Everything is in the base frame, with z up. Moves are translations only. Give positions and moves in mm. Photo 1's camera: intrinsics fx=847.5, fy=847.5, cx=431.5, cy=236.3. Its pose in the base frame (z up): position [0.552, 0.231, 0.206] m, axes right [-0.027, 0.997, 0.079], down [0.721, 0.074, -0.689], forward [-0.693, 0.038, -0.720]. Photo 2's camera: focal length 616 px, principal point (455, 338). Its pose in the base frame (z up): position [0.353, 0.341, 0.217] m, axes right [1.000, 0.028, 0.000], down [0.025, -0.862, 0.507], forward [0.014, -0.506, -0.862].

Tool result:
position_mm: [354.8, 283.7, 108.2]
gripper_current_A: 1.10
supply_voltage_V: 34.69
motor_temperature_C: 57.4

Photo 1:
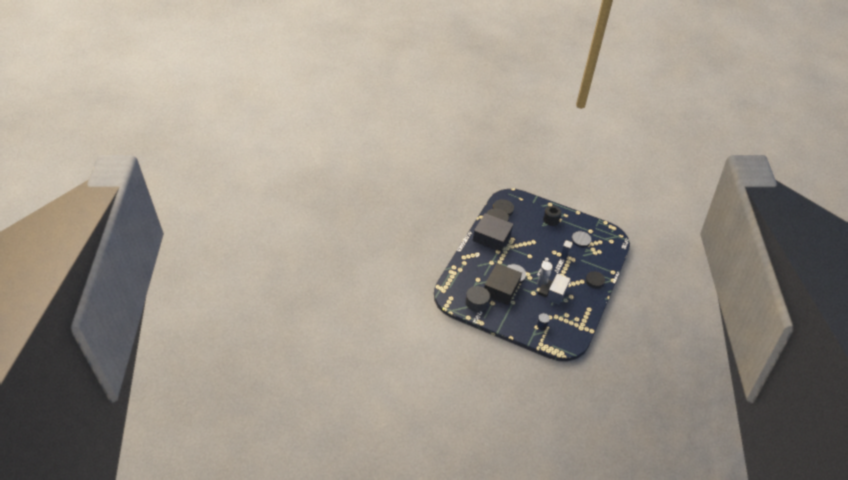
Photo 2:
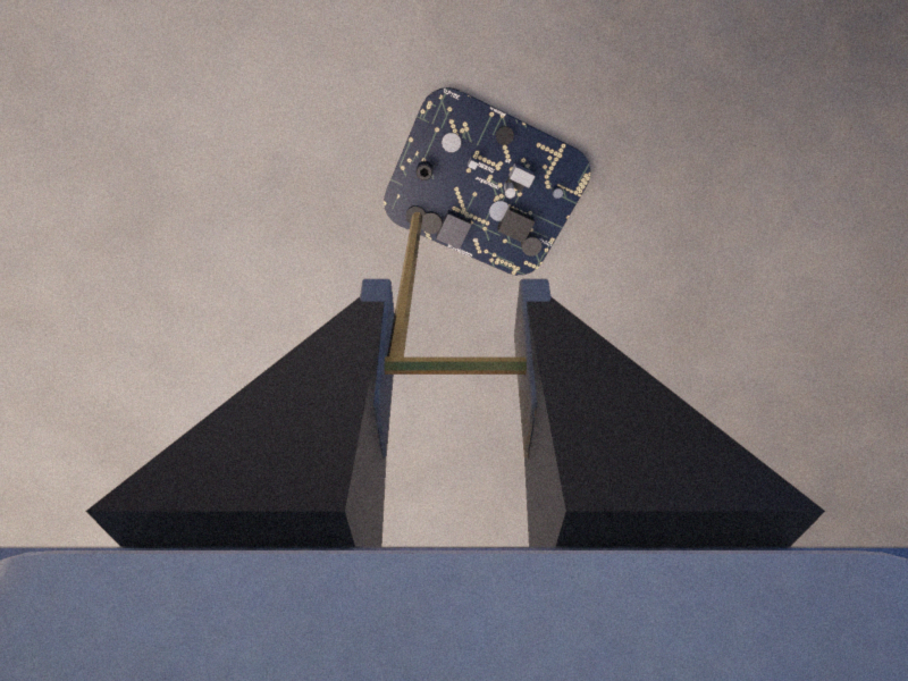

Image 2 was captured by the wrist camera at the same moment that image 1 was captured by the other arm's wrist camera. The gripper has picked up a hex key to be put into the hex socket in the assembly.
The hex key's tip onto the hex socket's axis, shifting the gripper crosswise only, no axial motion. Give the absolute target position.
[354.8, 283.7, 108.2]
